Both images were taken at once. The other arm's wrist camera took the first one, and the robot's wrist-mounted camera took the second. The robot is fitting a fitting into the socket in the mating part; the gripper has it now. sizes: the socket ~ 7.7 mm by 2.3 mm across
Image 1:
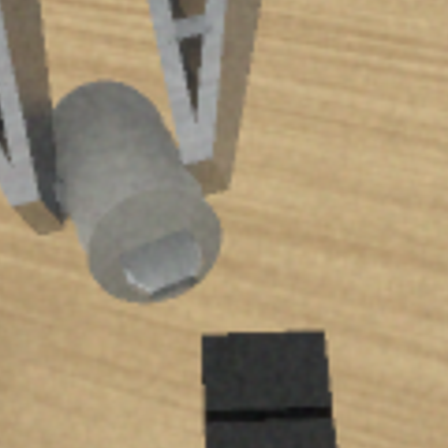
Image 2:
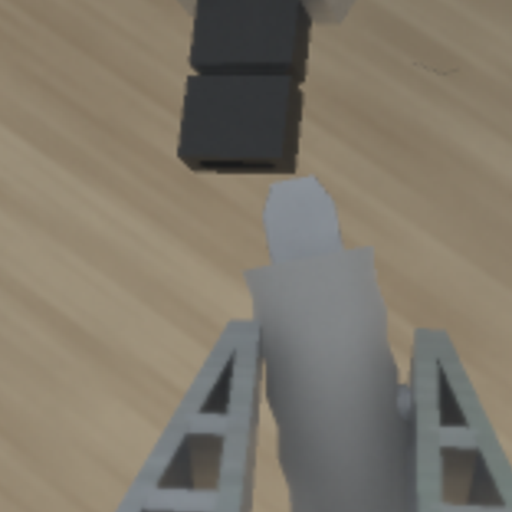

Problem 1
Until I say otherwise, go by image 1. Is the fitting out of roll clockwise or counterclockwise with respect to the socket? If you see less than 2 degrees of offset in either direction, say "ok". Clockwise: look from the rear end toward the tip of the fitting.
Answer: Clockwise
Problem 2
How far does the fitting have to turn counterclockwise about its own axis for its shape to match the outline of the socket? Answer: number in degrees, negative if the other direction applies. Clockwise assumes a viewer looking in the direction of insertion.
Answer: 14.6
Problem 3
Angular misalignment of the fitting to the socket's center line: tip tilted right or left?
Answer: Right
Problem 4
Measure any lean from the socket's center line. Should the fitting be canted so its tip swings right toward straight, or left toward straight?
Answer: Left
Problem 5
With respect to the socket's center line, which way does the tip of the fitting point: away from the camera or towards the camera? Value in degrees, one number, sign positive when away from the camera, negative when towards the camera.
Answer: -16.3
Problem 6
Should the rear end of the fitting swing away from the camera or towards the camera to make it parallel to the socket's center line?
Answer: Towards
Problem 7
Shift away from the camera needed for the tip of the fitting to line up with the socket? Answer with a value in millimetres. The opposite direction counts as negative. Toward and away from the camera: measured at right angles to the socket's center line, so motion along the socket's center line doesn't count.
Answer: 5
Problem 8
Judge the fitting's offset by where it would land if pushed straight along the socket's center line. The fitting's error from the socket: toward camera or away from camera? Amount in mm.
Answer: Toward camera, 5 mm.
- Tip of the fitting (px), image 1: (174, 287)
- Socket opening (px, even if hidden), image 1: (262, 351)
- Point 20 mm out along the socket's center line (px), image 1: (251, 191)
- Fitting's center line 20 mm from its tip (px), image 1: (126, 185)
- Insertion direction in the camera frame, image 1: [0.07, 0.77, -0.64]
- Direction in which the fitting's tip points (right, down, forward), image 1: [0.29, 0.53, -0.80]
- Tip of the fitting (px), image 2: (292, 179)
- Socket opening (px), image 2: (236, 165)
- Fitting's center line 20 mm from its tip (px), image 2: (334, 396)
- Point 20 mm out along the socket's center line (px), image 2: (212, 369)
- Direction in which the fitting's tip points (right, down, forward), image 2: [-0.19, -0.98, 0.04]
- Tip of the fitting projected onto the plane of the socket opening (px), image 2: (295, 148)
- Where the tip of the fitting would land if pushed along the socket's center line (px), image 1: (174, 313)
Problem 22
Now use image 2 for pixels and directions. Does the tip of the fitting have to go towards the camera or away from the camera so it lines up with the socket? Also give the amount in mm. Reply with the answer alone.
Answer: 7 mm away
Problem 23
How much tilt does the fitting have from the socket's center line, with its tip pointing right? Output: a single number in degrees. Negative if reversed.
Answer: -17.3
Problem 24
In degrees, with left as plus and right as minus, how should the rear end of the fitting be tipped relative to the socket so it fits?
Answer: +17.3°
